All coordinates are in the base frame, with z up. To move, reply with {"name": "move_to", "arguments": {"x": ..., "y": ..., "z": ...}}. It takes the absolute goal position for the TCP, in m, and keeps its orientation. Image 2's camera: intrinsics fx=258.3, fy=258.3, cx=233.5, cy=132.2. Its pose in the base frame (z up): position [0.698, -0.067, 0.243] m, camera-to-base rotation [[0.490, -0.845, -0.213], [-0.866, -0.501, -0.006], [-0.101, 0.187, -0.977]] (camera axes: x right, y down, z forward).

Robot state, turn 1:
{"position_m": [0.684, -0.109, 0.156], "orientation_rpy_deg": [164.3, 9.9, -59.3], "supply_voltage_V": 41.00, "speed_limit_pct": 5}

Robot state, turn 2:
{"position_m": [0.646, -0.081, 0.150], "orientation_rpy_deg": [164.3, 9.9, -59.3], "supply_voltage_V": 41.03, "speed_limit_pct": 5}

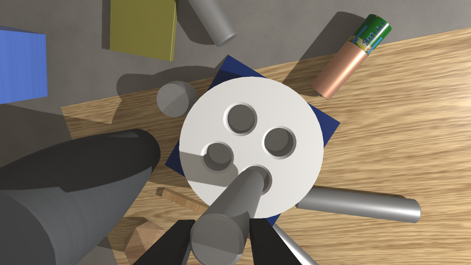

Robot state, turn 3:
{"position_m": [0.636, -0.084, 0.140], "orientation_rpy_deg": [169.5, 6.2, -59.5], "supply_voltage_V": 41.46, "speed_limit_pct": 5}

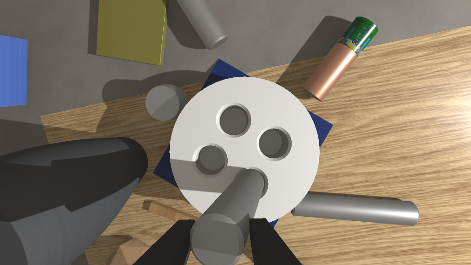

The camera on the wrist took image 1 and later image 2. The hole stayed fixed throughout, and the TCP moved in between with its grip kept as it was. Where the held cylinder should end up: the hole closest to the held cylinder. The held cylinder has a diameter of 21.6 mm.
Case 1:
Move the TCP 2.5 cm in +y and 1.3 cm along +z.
{"name": "move_to", "arguments": {"x": 0.636, "y": -0.059, "z": 0.153}}
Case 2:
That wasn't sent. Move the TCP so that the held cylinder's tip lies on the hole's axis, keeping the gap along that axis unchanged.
{"name": "move_to", "arguments": {"x": 0.635, "y": -0.085, "z": 0.140}}
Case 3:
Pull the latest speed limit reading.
5%
